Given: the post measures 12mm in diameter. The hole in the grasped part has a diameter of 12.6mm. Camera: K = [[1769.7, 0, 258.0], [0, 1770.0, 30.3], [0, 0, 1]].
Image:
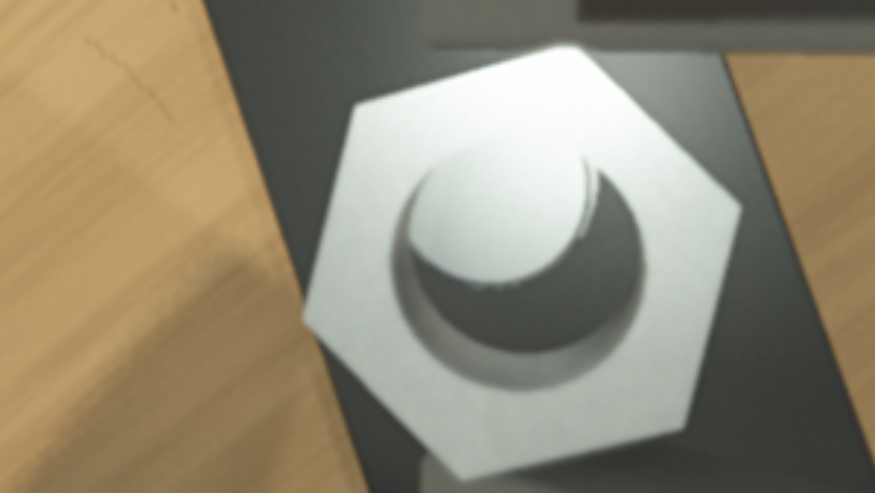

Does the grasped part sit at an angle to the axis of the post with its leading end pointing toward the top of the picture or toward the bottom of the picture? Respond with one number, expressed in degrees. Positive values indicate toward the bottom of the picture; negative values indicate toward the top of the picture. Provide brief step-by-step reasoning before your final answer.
Leading end at (523, 240)
10 mm back along its center line: (516, 264)
If it were straight, that would be at (512, 255)
The difference has a component of 8.4 px toward the bottom of the picture
At about 20.31 px/mm, that's 8.4 / 20.31 = 0.4 mm
Its back end leans asin(0.4 / 10) = 2° that way, so its leading end points toward the top of the picture
Answer: -2
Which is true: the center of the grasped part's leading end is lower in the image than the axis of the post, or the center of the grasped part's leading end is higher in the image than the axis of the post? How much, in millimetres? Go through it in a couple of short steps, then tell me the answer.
Leading end at (523, 240), post at (488, 186)
Gap along the axis ≈ 3.2 mm
Pushed straight on, it lands at (526, 236)
Its miss has a component of 49.6 px toward the bottom of the picture
Scale that way ≈ 17.63 px/mm
Offset = 49.6 / 17.63 = 2.8 mm
Answer: Lower, 2.8 mm
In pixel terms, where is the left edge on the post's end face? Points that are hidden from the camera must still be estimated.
(388, 185)
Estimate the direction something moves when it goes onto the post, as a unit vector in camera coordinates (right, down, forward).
[0.20, 0.04, 0.98]
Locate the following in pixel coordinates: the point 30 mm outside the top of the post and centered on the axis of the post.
(433, 219)
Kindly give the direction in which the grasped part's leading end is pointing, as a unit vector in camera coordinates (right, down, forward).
[0.18, 0.00, 0.98]
